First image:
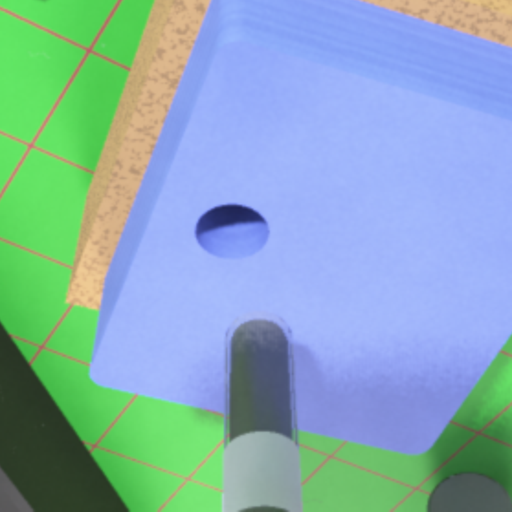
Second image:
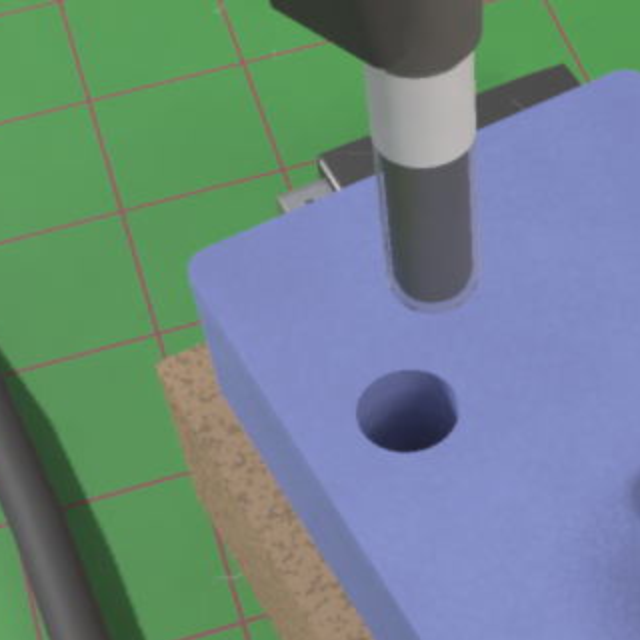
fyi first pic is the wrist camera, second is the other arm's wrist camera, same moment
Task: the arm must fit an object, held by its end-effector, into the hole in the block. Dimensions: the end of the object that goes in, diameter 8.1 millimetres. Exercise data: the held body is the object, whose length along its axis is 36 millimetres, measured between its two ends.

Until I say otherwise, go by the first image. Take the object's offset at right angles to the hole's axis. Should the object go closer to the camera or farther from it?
Closer

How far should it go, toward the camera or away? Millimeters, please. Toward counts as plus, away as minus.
+1.4 mm

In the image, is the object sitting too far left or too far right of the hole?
Right

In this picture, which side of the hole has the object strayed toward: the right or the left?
It has strayed toward the right.

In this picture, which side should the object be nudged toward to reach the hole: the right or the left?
It should be nudged toward the left.
